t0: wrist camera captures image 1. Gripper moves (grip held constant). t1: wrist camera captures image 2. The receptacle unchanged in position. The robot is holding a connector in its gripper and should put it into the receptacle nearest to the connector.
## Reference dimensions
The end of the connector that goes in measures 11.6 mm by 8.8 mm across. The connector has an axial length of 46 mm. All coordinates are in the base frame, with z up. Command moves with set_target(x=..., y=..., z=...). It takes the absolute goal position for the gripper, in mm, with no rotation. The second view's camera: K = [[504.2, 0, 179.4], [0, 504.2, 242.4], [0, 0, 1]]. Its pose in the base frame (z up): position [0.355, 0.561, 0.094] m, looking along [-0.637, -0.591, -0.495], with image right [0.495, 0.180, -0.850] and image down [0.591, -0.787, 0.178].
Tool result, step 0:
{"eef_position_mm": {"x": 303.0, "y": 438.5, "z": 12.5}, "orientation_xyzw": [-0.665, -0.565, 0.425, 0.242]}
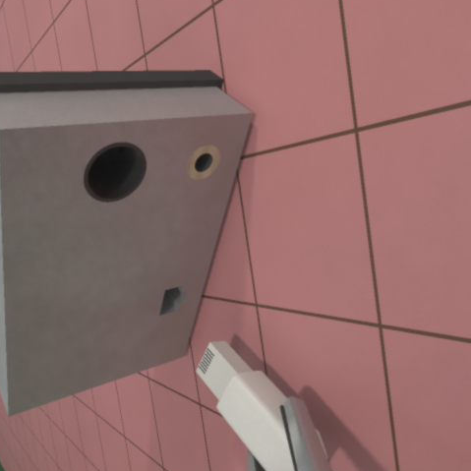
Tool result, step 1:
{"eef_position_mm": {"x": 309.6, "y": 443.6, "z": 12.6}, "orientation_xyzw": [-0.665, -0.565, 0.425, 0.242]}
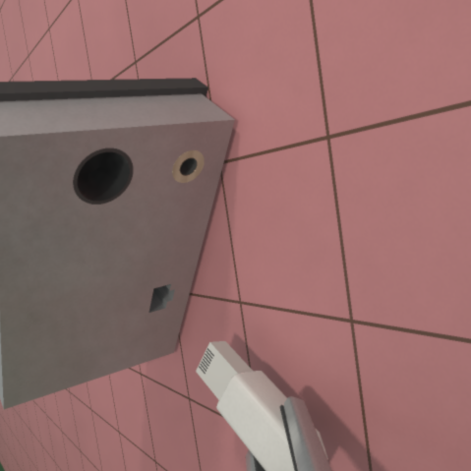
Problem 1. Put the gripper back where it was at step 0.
set_target(x=303.0, y=438.5, z=12.5)
